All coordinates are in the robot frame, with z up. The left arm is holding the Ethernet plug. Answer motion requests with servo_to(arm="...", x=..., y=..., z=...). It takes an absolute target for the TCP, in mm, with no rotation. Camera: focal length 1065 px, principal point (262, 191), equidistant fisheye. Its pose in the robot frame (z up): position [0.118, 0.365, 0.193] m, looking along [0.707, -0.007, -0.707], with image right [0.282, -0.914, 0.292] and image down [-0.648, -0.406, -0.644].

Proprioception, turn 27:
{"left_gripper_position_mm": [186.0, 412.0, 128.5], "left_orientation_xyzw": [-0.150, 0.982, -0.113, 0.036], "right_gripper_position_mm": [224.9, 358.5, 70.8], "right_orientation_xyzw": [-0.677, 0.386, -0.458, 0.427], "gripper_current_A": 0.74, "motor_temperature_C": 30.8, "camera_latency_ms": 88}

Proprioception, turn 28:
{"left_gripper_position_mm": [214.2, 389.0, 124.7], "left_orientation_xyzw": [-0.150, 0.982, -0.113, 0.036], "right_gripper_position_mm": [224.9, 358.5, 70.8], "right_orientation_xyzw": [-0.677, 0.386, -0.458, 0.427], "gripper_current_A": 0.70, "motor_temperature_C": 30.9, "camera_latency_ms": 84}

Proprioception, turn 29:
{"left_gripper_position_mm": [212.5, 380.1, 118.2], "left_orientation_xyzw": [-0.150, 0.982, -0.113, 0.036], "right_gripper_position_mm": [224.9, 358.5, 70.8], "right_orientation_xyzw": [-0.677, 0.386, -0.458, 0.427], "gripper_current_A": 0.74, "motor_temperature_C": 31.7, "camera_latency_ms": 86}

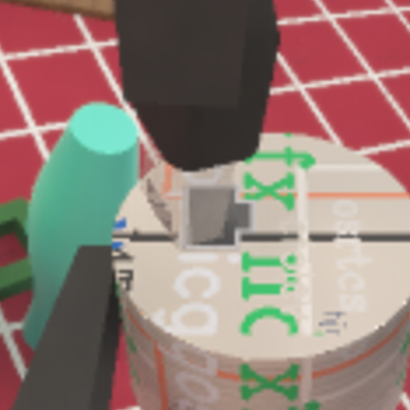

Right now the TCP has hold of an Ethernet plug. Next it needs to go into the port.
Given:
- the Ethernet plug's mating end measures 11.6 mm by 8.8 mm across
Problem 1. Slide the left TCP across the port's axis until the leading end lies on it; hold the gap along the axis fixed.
servo_to(arm="left", x=222.6, y=379.6, z=118.5)
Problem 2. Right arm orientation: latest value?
[-0.677, 0.386, -0.458, 0.427]
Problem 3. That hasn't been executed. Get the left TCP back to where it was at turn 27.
servo_to(arm="left", x=186.0, y=412.0, z=128.5)
